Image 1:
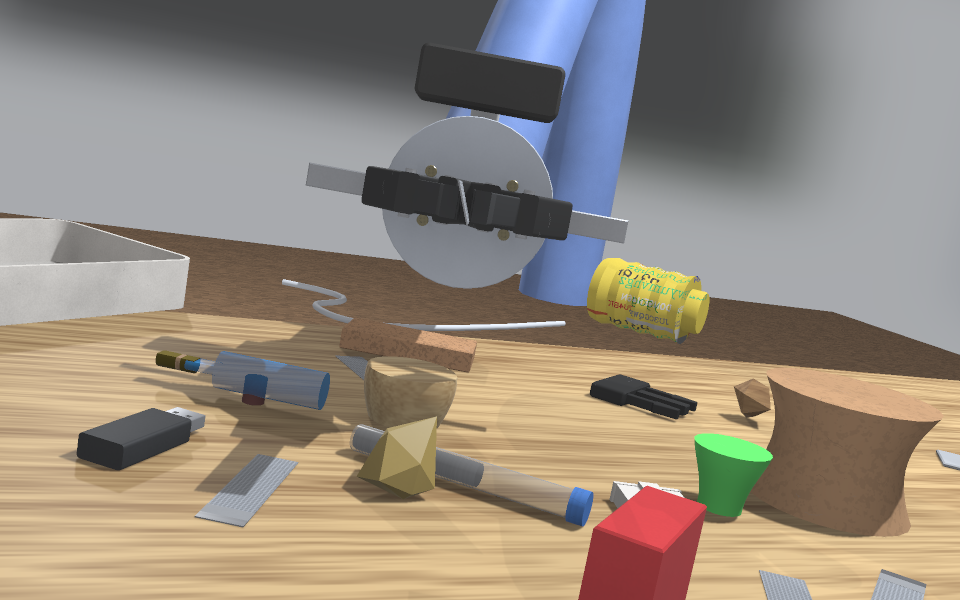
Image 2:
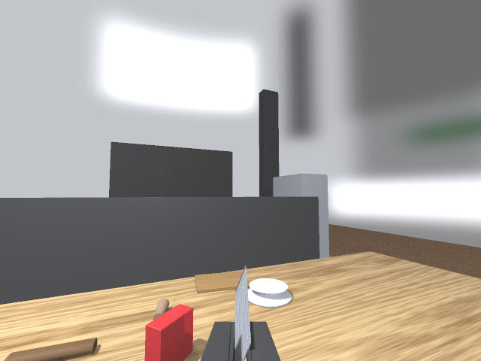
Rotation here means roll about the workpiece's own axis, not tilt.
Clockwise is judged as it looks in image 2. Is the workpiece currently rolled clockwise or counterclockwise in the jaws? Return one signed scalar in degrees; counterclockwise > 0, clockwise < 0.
-21
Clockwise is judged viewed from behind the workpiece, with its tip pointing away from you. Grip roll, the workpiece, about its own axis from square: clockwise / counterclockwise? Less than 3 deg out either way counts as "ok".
clockwise
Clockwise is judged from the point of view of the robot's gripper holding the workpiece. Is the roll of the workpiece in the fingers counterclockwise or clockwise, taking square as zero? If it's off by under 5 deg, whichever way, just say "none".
clockwise
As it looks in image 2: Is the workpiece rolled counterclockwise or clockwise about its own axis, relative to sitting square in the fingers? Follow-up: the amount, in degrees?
clockwise, 21 deg
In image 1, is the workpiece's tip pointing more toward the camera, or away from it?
toward
